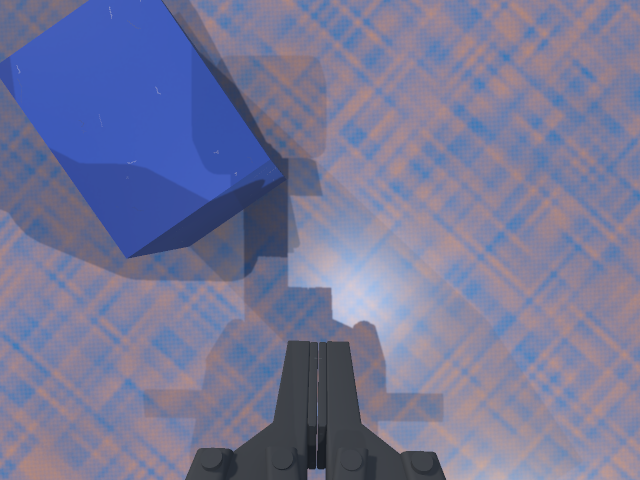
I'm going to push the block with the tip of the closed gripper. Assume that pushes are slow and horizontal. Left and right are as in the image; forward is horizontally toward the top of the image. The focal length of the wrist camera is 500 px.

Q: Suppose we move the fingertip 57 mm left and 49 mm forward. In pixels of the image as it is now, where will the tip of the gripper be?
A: [113, 190]

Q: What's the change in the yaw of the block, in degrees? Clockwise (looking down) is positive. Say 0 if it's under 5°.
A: 37

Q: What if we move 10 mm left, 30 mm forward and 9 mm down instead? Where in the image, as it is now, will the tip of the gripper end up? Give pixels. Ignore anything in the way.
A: [283, 258]

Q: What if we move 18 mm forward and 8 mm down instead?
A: [318, 296]
